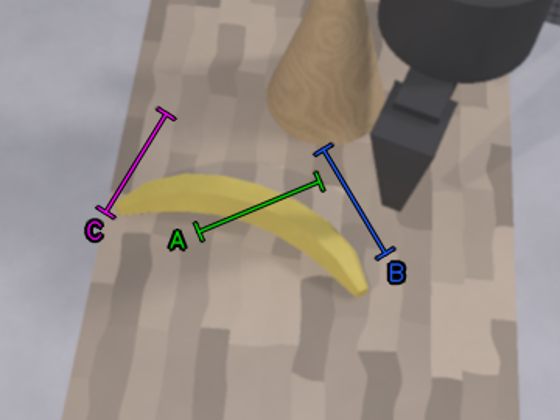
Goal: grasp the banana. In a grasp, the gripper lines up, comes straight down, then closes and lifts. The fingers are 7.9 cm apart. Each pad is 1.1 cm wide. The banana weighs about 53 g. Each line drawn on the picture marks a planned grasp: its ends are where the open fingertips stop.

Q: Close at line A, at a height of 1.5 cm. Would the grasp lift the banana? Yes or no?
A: No
